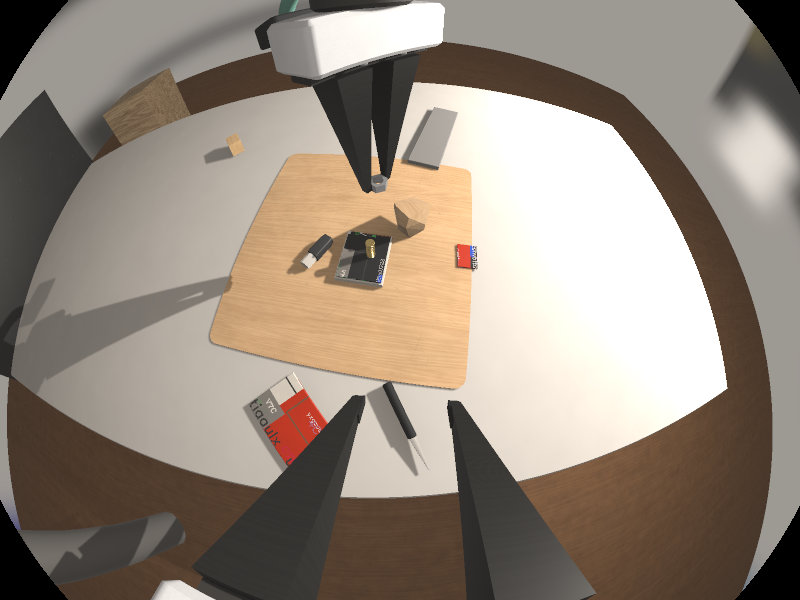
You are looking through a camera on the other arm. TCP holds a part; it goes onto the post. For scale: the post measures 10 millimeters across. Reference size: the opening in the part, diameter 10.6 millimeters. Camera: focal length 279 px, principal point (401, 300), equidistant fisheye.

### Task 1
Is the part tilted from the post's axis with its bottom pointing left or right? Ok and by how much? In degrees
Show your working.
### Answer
Bottom at (378, 186)
10 mm back along its center line: (377, 179)
If it were straight, that would be at (377, 179)
The difference has a component of 0.0 px left
At about 1.11 px/mm, that's 0.0 / 1.11 = 0.0 mm
Its tail end leans asin(0.0 / 10) = 0° that way
=> 0°
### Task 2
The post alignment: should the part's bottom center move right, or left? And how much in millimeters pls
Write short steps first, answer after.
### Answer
Bottom at (378, 186), post at (369, 242)
Gap along the axis ≈ 58.5 mm
Pushed straight on, it lands at (379, 224)
Its miss has a component of 10.6 px right
Scale that way ≈ 0.93 px/mm
Offset = 10.6 / 0.93 = 11.4 mm
=> 11.4 mm left
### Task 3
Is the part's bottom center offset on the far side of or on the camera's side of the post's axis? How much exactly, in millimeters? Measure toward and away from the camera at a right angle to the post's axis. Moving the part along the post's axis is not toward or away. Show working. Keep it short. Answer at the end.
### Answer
Bottom at (378, 186), post at (369, 242)
Gap along the axis ≈ 58.5 mm
Pushed straight on, it lands at (379, 224)
Its miss has a component of 16.8 px away from the camera
Scale that way ≈ 0.74 px/mm
Offset = 16.8 / 0.74 = 22.7 mm
=> 22.7 mm to the far side
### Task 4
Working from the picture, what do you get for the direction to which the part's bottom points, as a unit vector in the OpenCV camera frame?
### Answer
[-0.04, 0.39, 0.92]
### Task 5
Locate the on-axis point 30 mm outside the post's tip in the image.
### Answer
(368, 225)
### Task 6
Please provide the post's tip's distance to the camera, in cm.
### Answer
29.7 cm
